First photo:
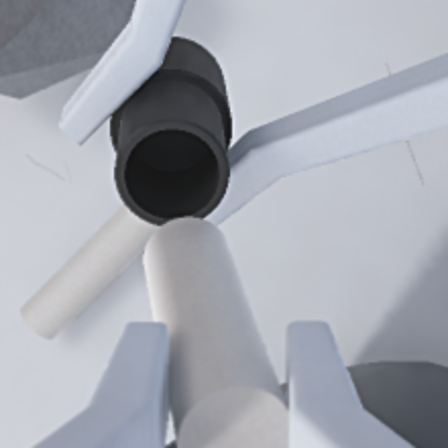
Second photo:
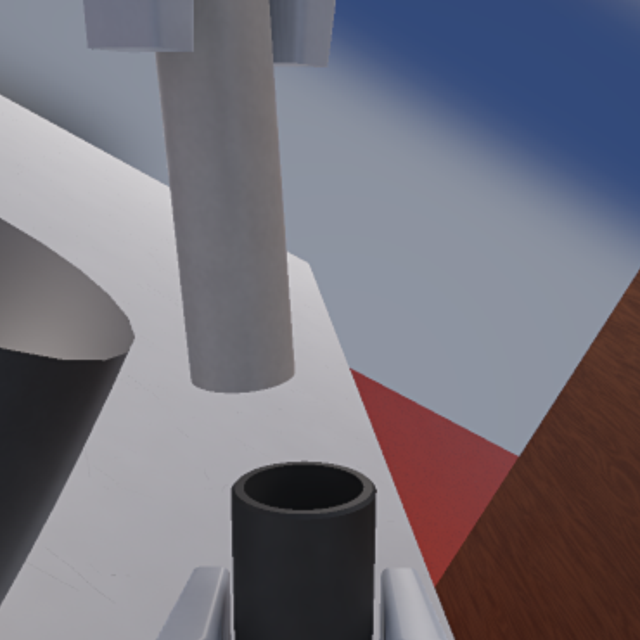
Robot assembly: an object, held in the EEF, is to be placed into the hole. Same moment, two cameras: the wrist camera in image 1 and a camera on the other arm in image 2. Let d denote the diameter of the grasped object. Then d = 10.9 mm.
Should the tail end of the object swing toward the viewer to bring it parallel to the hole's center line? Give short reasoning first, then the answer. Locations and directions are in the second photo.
If it were straight, the object would be seen about 74° from end-on
It's seen about 71° from end-on
Its tail end leans 74 - 71 = 3° toward the viewer, so its tip points away from the viewer
Answer: No
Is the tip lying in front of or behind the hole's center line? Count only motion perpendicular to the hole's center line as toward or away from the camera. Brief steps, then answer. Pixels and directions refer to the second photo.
The second photo: tip at [243, 374], hole at [303, 486]
The first photo: tip at [187, 257], hole at [172, 174]
Let g be the gap along the axis, d the offset away from the second photo's camera, and s the offset to the right in the second photo
s ≈ -6.2 mm
In the second photo it looks 11.6 mm out along the axis: 0.93 g + 0.38 d + 0.01 s = 11.6
In the first photo it looks 1.7 mm across the axis (right is positive): -0.67 d - 0.75 s = 1.7
Solving: g = 10.7 mm, d = 4.4 mm
Answer: Behind
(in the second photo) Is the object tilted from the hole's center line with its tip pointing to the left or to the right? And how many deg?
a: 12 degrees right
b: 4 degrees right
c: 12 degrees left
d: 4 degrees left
b
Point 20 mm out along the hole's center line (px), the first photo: [173, 229]
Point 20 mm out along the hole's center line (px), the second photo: [303, 296]
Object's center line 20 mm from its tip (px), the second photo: [225, 180]
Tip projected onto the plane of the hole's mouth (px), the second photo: [245, 471]
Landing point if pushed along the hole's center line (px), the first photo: [185, 226]
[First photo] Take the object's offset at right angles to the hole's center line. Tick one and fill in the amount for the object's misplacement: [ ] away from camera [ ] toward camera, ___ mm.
Away from camera, 7.4 mm
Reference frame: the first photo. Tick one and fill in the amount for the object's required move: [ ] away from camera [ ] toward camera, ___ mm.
Toward camera, 7.4 mm
